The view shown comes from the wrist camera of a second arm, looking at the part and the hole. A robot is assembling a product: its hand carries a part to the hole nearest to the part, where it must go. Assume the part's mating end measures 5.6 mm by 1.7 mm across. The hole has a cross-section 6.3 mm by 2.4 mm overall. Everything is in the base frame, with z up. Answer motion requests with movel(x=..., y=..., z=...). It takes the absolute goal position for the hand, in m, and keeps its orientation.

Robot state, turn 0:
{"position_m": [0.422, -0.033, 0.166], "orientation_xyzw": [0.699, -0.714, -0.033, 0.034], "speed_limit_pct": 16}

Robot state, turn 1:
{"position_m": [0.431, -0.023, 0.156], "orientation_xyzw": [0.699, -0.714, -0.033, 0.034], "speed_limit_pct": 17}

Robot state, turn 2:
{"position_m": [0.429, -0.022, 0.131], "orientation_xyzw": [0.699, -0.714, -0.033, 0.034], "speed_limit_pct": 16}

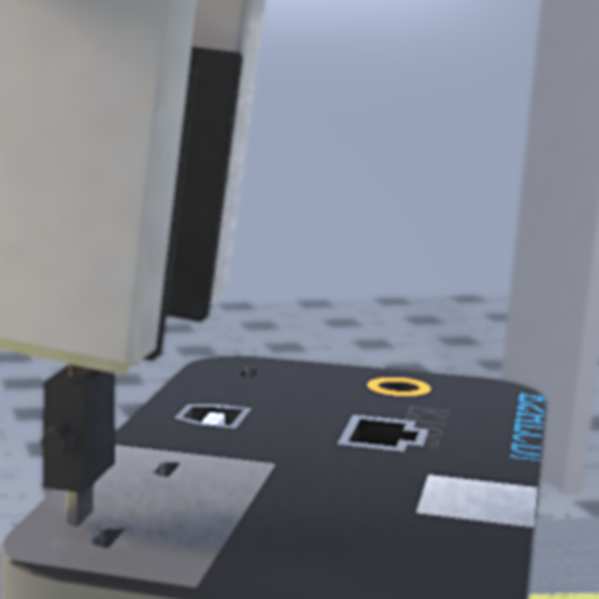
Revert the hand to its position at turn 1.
movel(x=0.431, y=-0.023, z=0.156)

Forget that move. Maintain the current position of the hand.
movel(x=0.429, y=-0.022, z=0.131)
